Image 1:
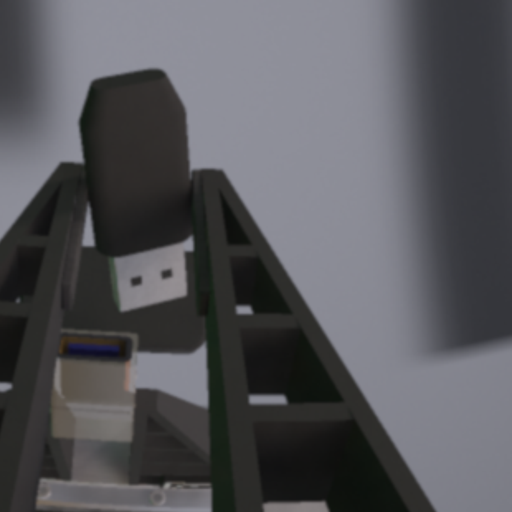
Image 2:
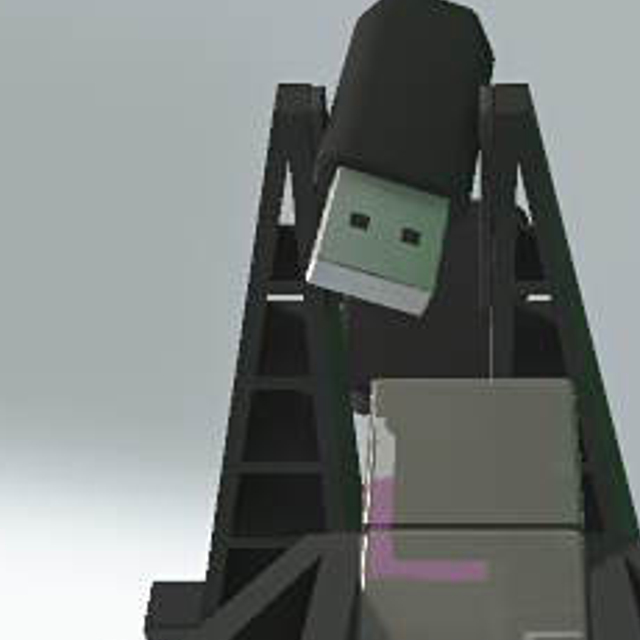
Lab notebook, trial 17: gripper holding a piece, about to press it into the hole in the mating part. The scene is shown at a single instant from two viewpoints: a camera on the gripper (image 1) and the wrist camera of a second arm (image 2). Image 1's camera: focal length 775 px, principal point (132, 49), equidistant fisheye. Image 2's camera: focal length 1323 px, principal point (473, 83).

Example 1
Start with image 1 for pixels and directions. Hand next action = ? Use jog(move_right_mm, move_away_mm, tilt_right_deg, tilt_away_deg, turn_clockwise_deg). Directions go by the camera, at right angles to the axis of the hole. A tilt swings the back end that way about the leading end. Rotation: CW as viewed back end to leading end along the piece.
jog(-9.9, 4.9, 7, -4, 18)

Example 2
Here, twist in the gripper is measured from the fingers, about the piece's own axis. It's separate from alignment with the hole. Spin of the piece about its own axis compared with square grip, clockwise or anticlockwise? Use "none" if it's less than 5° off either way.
Anticlockwise
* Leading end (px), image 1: (150, 297)
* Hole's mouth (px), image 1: (93, 347)
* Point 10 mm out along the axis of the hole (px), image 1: (93, 308)
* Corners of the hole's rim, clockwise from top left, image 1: (62, 336), (126, 340), (125, 358), (59, 354)
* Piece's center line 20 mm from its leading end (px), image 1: (140, 197)
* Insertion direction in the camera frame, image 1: [-0.04, 0.92, 0.38]
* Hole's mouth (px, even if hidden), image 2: (473, 412)
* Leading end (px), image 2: (369, 288)
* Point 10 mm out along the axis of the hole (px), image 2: (473, 318)
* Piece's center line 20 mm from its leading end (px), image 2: (403, 138)
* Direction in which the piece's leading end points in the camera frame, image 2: [-0.13, 0.69, -0.71]
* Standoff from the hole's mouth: 17.5 mm
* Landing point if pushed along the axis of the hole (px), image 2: (356, 444)
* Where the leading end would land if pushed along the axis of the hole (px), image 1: (145, 367)
